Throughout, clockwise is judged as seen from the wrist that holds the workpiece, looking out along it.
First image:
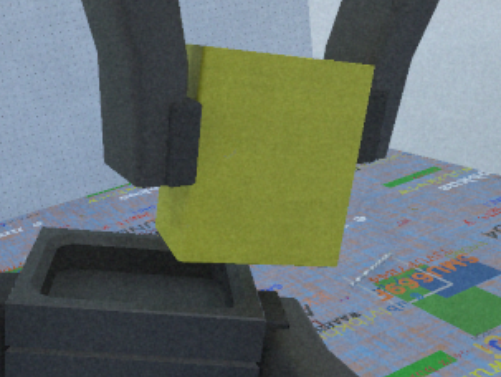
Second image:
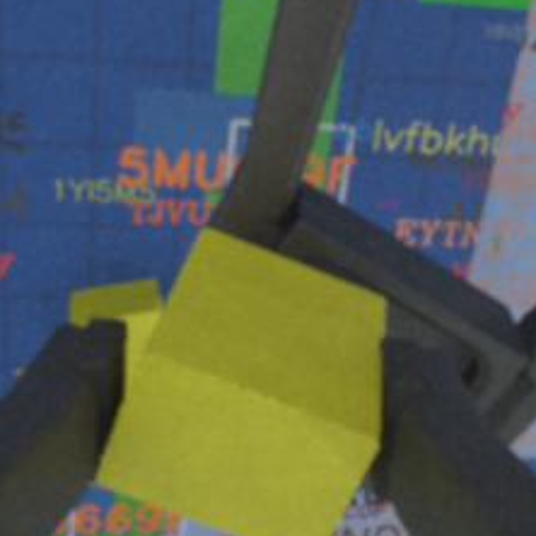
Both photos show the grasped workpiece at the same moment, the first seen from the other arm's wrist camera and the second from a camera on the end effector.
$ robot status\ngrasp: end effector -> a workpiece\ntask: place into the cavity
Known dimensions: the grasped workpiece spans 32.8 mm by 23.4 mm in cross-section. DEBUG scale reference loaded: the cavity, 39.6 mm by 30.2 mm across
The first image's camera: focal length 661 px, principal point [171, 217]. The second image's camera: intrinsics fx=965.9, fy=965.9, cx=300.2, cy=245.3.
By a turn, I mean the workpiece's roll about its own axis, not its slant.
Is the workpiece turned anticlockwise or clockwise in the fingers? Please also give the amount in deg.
clockwise, 16°
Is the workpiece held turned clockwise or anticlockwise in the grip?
clockwise
